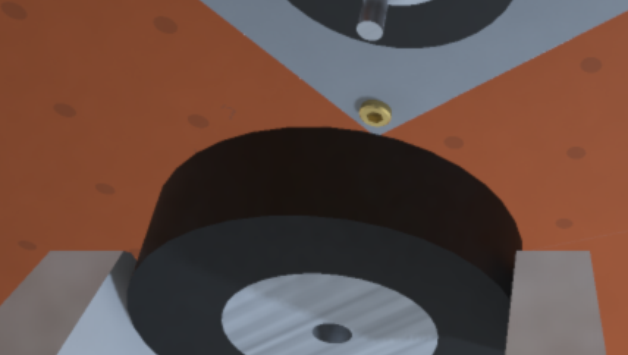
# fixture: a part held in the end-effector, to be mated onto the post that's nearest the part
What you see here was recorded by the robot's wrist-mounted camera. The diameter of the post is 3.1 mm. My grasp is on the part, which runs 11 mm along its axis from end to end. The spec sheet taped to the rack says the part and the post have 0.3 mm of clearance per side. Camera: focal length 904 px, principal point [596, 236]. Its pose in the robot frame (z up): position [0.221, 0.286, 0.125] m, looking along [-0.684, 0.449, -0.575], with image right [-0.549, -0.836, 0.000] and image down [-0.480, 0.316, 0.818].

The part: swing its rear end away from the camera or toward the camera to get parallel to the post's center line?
Away
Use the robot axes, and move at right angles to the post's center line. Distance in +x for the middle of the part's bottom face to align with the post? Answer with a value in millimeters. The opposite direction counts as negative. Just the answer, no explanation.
+3
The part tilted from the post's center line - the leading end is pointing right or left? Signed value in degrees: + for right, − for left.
-1
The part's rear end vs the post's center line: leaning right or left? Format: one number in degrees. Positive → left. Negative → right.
-1
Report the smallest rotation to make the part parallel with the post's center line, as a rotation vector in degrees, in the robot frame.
[-3, -1, 0]
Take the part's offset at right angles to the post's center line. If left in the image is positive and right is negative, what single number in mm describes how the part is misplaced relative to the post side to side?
-2 mm
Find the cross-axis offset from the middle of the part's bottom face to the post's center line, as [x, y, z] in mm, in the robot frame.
[2.6, 0.2, 0.0]
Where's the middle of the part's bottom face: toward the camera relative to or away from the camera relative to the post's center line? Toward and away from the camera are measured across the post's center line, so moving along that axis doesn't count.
Away
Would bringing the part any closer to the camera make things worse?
No
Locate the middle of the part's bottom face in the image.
[347, 244]
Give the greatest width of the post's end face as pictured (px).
26 px
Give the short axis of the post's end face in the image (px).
18 px
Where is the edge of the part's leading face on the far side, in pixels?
[328, 332]
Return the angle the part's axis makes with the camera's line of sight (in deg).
54 degrees
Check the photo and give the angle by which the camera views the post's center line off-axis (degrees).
44 degrees
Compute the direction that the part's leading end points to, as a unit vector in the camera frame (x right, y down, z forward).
[-0.03, -0.79, 0.61]
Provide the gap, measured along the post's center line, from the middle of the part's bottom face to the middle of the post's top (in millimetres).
31 mm
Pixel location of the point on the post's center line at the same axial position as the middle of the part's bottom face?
[327, 233]
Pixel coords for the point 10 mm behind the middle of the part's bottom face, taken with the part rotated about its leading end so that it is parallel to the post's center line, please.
[331, 327]
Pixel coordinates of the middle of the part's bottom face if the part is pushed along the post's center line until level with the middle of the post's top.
[385, 43]
